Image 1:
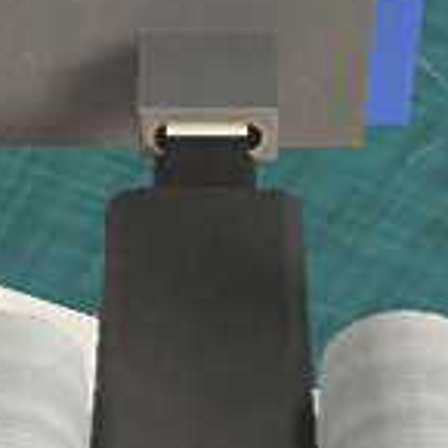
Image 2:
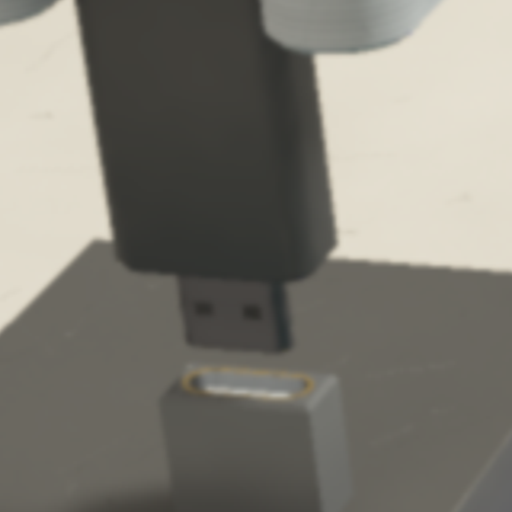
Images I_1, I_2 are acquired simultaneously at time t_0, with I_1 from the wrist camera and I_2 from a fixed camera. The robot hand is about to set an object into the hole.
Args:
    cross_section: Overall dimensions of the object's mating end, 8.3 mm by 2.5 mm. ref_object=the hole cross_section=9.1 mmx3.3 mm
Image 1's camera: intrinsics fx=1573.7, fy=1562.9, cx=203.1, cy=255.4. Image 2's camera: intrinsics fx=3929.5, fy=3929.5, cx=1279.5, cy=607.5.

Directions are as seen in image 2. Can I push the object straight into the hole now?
Yes. It's lined up and straight, so slide it straight in.
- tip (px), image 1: (204, 160)
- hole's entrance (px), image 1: (207, 137)
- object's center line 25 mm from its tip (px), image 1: (203, 401)
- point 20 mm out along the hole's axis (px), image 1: (207, 316)
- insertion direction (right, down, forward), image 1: [0.00, -0.72, 0.70]
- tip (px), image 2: (240, 344)
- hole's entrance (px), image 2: (248, 383)
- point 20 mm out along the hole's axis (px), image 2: (212, 129)
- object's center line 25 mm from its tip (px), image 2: (194, 20)
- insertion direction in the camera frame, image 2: [-0.01, 0.87, 0.50]
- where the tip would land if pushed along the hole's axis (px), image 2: (245, 382)
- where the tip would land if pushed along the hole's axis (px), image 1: (204, 135)
